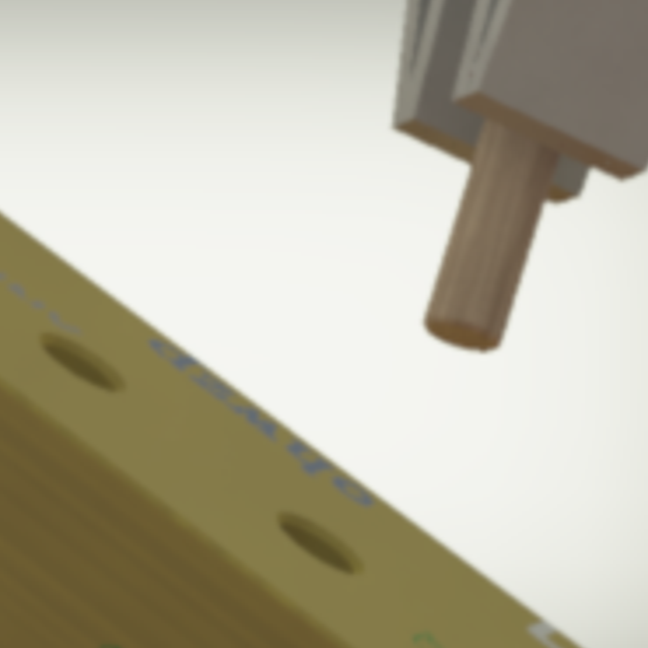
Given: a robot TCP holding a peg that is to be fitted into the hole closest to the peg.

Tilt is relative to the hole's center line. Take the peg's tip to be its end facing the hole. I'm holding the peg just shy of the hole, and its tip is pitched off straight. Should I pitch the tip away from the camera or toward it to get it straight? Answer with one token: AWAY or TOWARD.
AWAY

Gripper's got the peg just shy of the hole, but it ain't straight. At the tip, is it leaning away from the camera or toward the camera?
Toward

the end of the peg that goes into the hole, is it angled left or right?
right

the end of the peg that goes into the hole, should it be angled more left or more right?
left

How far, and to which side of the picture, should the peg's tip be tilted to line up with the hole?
16° to the left
